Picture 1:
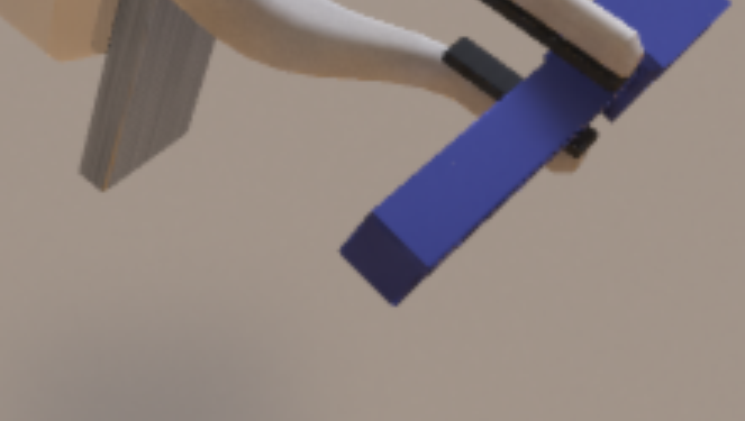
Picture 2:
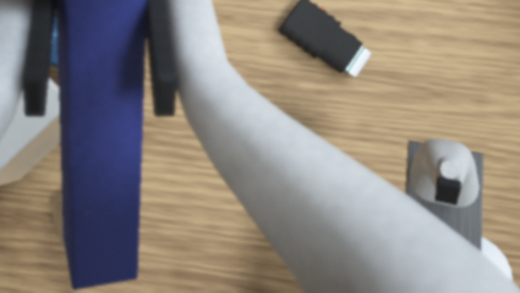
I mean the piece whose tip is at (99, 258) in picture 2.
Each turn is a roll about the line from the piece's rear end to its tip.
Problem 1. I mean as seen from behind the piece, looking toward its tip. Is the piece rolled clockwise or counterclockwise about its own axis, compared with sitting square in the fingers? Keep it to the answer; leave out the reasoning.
counterclockwise
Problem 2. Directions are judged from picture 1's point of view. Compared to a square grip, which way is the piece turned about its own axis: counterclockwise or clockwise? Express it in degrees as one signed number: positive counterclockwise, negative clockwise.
-10.8
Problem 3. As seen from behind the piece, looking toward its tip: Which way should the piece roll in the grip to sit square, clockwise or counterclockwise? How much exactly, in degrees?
10.8° clockwise
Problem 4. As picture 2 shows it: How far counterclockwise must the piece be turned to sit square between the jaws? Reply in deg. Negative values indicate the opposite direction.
-10.8
